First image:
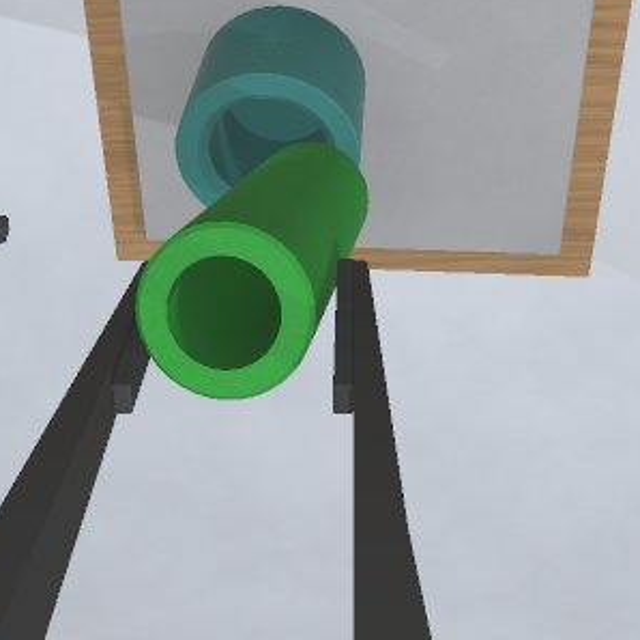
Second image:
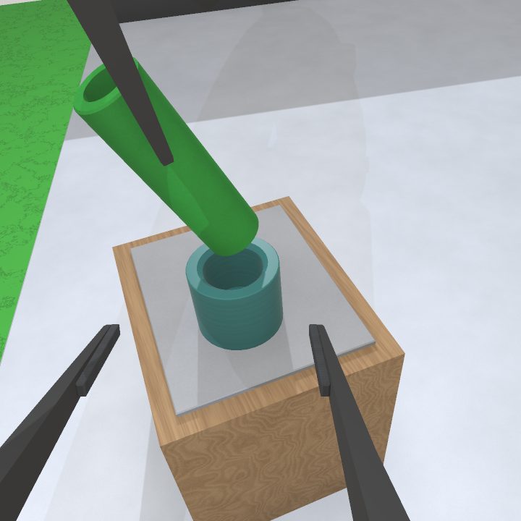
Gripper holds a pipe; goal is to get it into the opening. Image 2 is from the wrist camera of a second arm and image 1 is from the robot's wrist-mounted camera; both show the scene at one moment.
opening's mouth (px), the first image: [267, 156]
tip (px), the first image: [310, 199]
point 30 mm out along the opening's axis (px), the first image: [248, 246]
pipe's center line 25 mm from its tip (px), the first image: [290, 225]
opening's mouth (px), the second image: [232, 264]
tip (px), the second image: [233, 231]
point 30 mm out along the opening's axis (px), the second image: [222, 204]
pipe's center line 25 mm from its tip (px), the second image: [200, 194]
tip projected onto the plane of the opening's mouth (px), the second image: [235, 246]
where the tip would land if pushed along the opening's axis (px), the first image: [313, 176]

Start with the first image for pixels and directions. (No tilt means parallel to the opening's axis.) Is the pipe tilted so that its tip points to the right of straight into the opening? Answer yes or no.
yes

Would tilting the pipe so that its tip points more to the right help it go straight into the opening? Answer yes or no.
no

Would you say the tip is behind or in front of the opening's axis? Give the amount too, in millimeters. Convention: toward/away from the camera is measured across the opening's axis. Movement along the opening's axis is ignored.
behind, 3 mm

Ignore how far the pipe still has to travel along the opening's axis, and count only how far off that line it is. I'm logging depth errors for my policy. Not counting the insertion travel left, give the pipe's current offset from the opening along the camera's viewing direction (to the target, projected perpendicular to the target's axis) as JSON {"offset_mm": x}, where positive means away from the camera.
{"offset_mm": 3}

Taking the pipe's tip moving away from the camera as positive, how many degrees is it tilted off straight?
24°

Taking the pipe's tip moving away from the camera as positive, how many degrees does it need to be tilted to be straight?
-24°

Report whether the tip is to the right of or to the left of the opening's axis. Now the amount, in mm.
right, 10 mm

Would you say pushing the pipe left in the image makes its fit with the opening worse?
No

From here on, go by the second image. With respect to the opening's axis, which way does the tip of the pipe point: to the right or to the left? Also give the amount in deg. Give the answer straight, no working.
right, 23 deg

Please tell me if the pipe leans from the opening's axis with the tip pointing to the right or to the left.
right

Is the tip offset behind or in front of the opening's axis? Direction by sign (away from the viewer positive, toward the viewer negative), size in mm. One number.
10
